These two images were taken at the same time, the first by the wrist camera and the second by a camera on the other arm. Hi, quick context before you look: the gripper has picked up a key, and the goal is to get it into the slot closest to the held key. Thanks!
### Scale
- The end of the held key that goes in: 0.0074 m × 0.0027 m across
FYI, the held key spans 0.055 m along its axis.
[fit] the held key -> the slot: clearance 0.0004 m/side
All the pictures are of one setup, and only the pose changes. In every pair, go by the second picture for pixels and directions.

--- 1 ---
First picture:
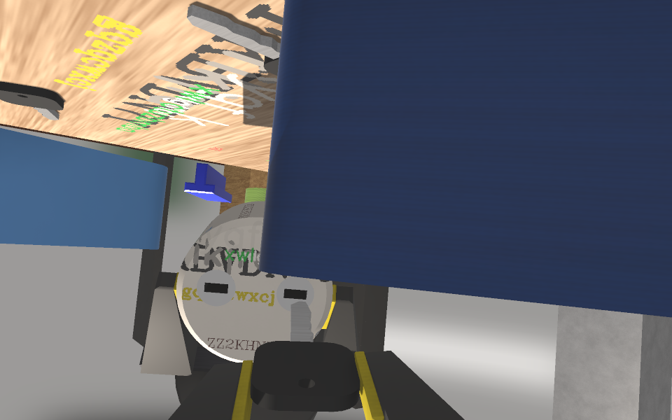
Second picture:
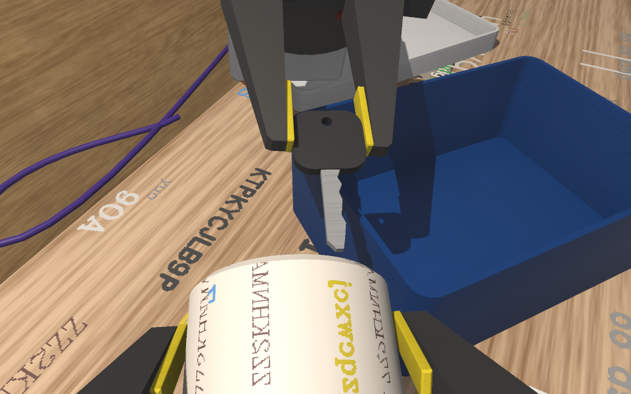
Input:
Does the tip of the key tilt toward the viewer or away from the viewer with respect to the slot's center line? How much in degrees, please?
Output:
Away, 1°

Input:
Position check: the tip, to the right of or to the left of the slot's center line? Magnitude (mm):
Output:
Right, 1.8 mm

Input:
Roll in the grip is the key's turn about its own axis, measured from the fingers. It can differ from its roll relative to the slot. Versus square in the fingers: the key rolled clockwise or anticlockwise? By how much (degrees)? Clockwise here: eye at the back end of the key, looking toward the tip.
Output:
Clockwise, 7°

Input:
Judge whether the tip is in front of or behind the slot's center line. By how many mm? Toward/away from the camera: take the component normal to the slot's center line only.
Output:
Behind, 1.3 mm
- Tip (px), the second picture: (339, 250)
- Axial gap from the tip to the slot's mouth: 12.8 mm

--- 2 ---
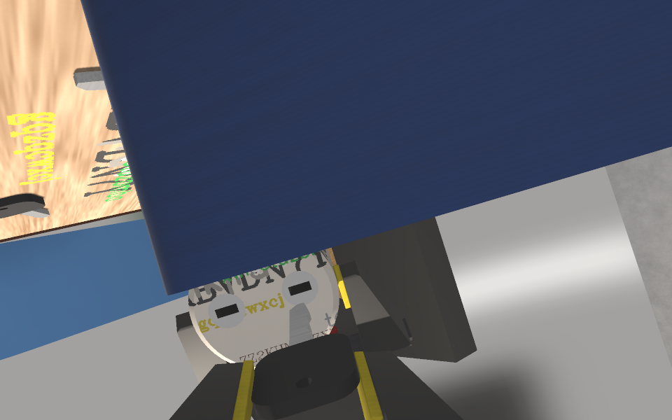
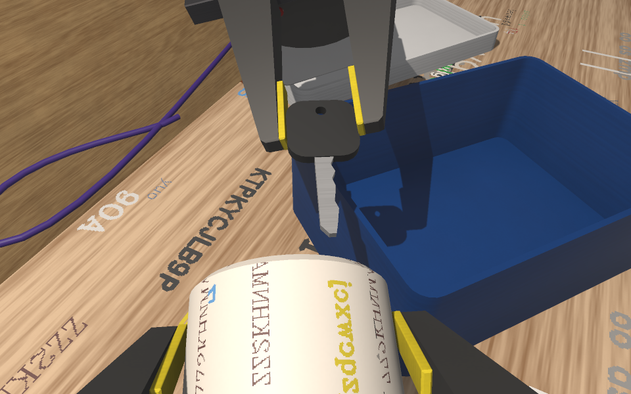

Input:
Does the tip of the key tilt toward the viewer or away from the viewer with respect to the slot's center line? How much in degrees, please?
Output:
0°

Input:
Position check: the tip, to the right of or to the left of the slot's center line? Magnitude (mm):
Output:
Right, 0.2 mm

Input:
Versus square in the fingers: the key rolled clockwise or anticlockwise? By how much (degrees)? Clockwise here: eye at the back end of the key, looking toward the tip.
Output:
Anticlockwise, 14°

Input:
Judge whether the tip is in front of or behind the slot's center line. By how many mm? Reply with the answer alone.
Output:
In front, 0.2 mm
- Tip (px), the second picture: (332, 235)
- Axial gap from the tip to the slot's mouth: 17.5 mm

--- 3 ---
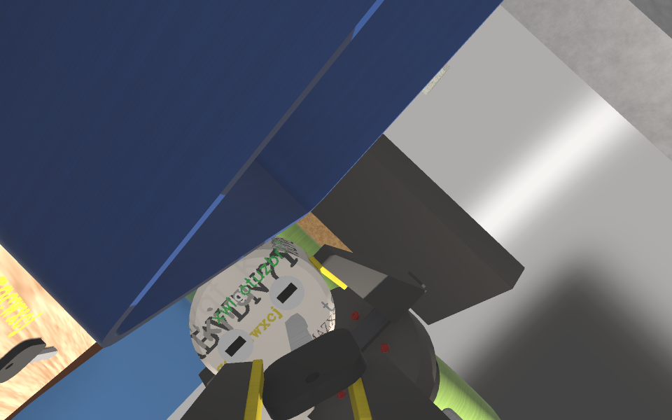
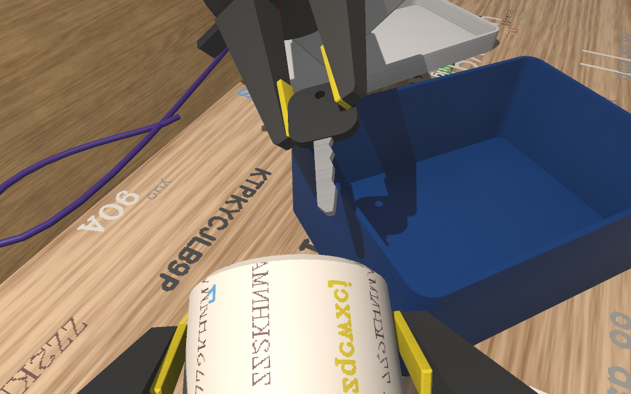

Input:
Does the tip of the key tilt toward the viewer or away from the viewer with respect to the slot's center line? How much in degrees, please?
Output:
Toward, 1°

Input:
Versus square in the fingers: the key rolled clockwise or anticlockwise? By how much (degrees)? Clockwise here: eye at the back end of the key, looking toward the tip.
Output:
Anticlockwise, 23°

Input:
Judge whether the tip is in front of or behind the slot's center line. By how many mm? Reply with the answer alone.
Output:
In front, 2.1 mm
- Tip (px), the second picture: (330, 213)
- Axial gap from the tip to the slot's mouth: 24.2 mm
